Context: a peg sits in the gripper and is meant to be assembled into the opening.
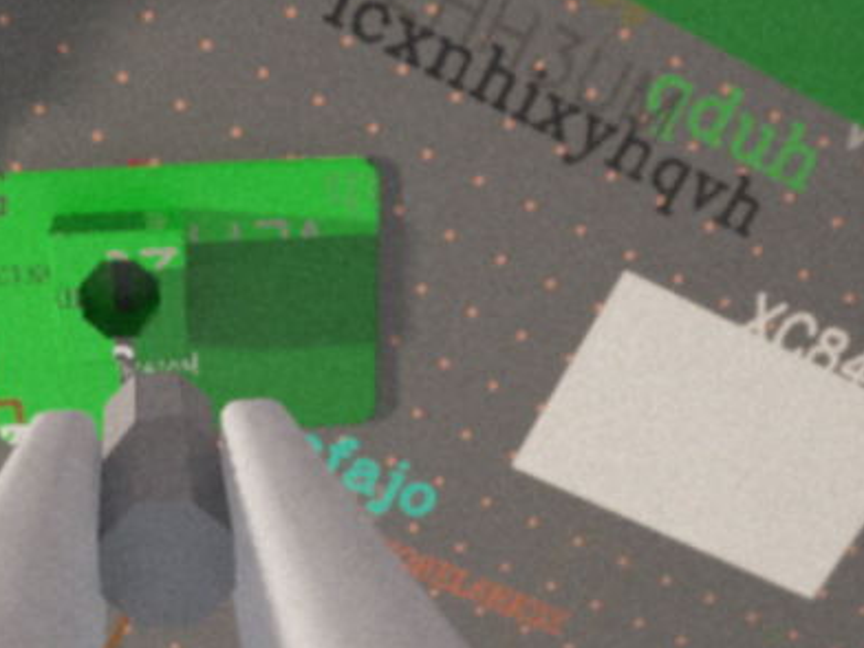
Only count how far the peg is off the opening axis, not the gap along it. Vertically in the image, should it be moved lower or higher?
Lower
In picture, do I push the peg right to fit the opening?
No
